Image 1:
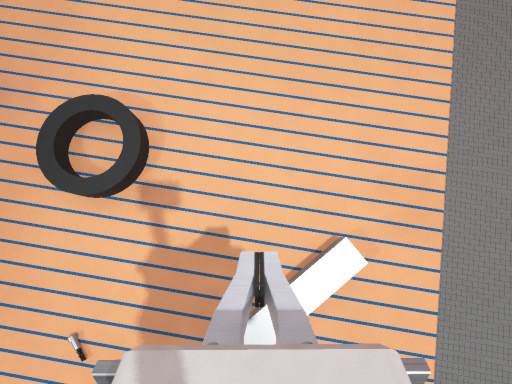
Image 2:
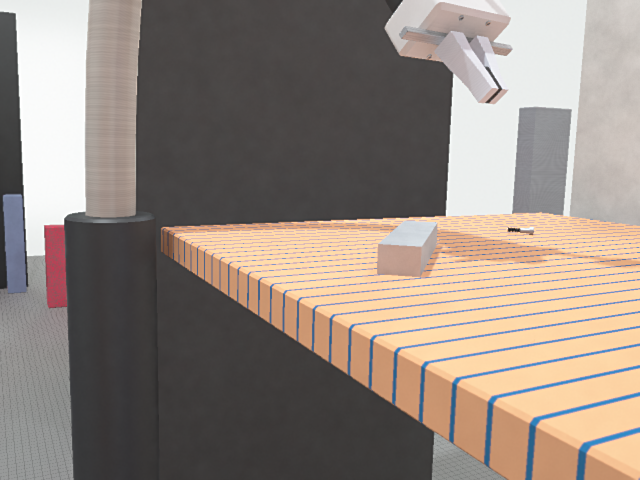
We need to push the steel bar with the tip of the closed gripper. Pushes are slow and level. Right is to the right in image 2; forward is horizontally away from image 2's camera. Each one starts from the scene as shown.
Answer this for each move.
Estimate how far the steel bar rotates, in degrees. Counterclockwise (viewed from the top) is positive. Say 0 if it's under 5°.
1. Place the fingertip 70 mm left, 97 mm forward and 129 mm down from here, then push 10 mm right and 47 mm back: -13
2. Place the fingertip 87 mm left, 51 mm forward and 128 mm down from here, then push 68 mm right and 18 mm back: -38
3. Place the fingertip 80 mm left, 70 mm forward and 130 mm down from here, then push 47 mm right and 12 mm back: -25
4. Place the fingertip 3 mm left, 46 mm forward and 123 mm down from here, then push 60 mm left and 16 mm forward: 32
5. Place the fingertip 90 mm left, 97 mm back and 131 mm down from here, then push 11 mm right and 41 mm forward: 0
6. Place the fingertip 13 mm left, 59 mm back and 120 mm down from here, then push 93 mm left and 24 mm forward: -35
